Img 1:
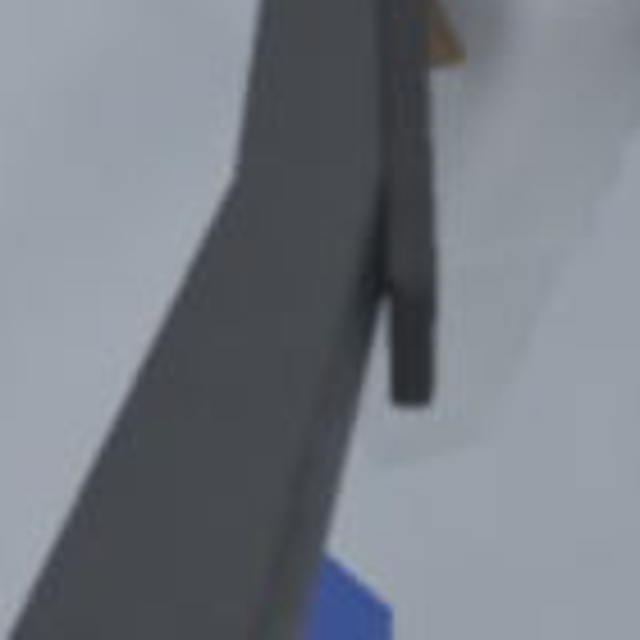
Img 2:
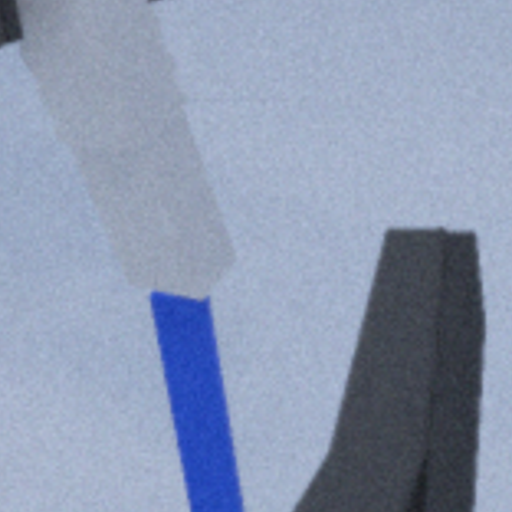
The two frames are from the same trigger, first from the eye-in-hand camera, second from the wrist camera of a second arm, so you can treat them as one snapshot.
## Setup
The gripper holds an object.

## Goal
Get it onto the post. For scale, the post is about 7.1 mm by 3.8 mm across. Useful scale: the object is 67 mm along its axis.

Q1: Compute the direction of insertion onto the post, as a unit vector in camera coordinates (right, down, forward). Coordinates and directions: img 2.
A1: [0.00, 0.86, 0.52]
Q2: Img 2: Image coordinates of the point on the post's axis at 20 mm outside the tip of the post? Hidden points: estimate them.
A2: [154, 157]
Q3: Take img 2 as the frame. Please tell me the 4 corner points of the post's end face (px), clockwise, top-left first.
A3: [154, 283], [207, 281], [202, 296], [149, 298]
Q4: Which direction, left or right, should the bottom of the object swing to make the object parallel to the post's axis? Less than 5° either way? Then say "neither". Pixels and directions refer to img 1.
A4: right
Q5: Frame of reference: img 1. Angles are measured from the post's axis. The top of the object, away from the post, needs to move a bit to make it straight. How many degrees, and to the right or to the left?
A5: 11° to the left
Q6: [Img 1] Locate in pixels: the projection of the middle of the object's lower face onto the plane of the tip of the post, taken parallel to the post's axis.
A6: [398, 451]
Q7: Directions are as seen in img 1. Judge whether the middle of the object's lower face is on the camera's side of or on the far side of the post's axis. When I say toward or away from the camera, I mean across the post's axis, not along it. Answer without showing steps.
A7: far side
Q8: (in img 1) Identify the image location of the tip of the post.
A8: [336, 596]
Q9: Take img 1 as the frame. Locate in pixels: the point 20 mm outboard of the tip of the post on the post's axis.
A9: [330, 452]
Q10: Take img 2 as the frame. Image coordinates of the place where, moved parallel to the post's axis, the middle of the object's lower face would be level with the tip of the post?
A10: [194, 333]
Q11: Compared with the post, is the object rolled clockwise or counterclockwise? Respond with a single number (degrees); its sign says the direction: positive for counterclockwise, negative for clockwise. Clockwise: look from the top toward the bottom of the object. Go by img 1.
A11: -26
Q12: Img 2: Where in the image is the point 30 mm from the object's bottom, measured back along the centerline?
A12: [104, 71]
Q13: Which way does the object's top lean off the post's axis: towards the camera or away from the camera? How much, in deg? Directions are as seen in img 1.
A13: away, 2°
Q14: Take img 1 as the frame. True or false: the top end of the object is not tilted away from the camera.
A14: False
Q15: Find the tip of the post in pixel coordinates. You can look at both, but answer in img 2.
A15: [178, 290]
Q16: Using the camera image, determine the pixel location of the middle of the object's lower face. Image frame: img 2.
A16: [183, 272]
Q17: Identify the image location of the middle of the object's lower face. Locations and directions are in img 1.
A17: [399, 385]
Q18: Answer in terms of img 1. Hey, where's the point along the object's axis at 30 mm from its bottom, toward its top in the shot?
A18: [505, 106]
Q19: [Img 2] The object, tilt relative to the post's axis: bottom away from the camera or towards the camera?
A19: away
